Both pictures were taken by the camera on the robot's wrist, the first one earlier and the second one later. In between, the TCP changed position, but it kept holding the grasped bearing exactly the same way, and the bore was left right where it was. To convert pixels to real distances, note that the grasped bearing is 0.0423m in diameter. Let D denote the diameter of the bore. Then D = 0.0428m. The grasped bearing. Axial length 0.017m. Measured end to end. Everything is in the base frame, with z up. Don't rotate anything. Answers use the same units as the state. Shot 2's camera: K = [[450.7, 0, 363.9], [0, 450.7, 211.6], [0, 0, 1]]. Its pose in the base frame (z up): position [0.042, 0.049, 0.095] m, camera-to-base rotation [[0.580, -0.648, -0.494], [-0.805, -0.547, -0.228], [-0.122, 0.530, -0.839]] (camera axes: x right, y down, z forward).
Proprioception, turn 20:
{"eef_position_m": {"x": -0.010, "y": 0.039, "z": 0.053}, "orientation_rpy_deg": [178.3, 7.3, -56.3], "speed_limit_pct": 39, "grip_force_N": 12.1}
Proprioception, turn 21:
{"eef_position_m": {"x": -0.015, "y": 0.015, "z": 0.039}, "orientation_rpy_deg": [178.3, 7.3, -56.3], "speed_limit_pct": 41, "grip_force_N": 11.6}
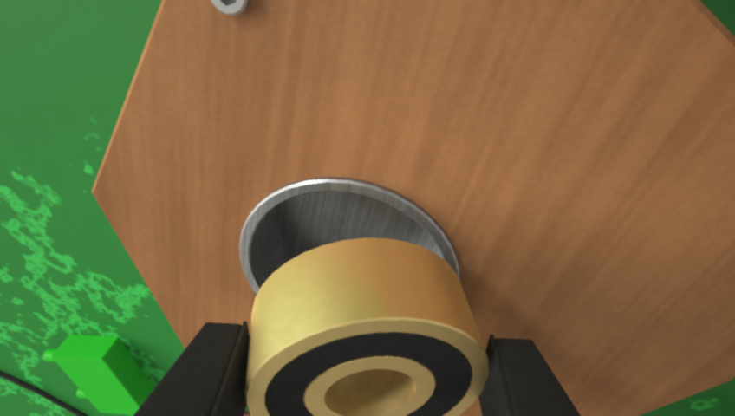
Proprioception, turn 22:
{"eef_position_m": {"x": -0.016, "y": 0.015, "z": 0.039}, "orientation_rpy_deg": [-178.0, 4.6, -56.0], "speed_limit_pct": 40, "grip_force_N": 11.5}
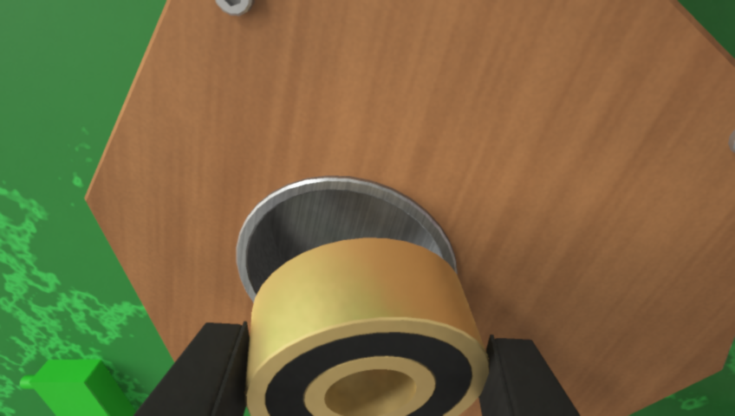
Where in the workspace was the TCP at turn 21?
{"x": -0.015, "y": 0.015, "z": 0.039}
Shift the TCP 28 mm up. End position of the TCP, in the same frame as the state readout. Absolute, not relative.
{"x": -0.016, "y": 0.015, "z": 0.067}
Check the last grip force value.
11.5 N
